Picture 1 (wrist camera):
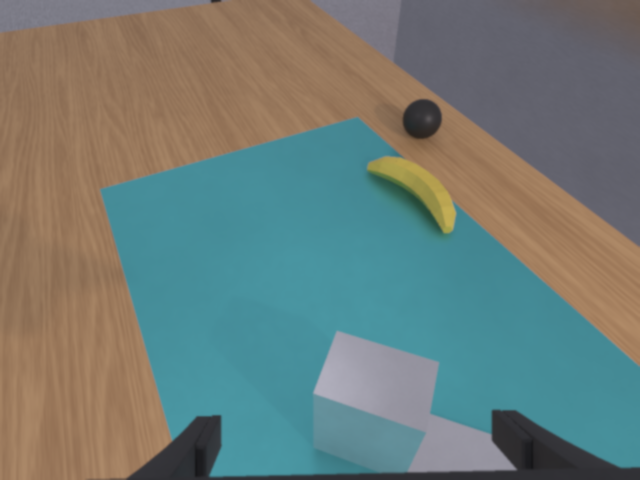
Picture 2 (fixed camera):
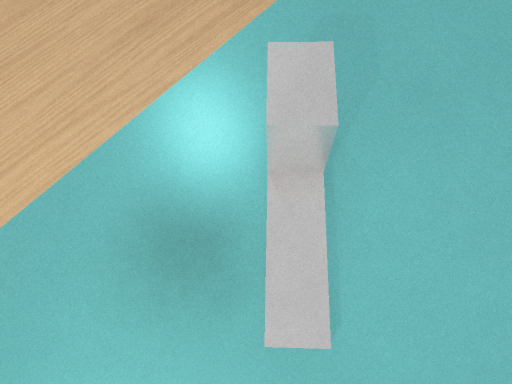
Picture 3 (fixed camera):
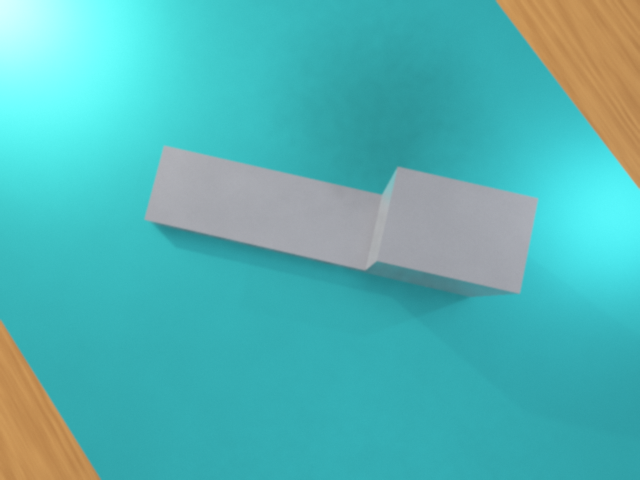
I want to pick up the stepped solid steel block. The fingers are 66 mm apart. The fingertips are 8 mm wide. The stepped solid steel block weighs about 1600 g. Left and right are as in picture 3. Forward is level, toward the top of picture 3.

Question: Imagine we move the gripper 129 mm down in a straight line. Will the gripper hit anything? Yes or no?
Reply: No
